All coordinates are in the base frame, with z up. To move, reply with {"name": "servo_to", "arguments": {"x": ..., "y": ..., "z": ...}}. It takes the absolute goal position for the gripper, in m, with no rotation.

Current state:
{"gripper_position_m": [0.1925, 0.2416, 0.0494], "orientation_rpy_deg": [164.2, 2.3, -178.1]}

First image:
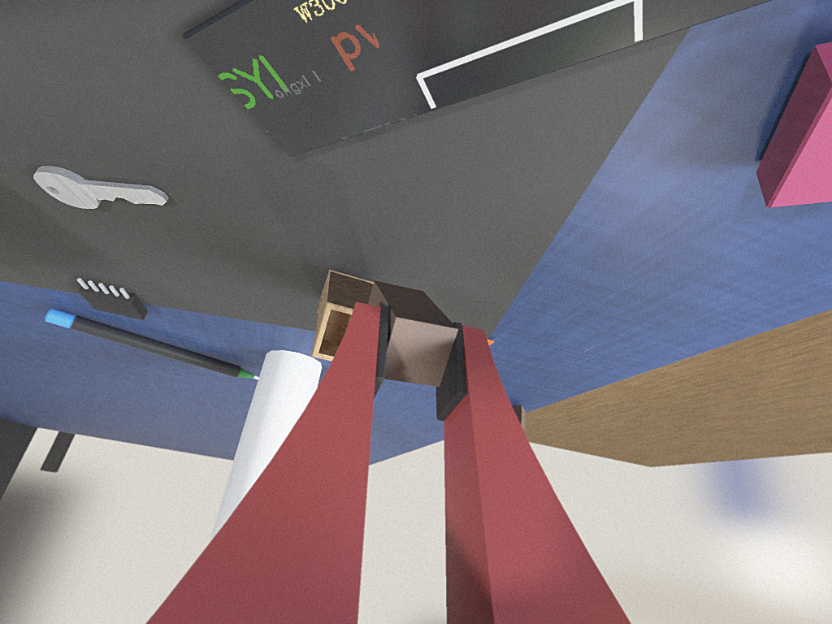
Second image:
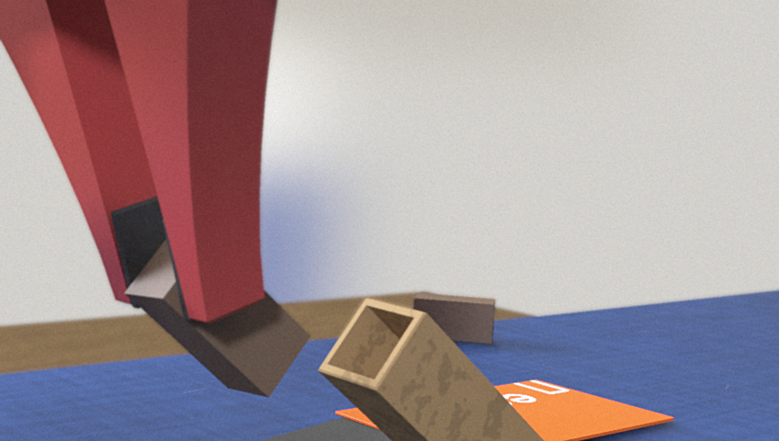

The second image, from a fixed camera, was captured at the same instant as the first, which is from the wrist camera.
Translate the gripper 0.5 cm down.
{"name": "servo_to", "arguments": {"x": 0.1925, "y": 0.2416, "z": 0.0444}}
